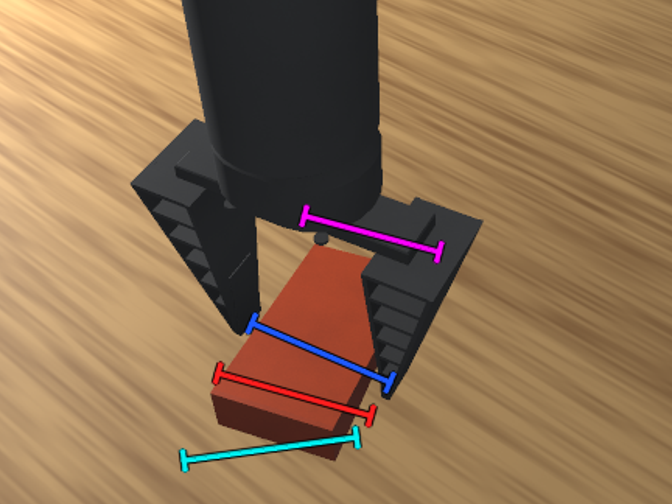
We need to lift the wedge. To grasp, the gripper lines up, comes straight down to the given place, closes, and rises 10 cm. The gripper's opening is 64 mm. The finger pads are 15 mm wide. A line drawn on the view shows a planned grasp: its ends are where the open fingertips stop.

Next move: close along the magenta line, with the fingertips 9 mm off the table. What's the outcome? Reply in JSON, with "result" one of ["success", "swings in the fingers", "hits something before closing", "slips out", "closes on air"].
{"result": "closes on air"}
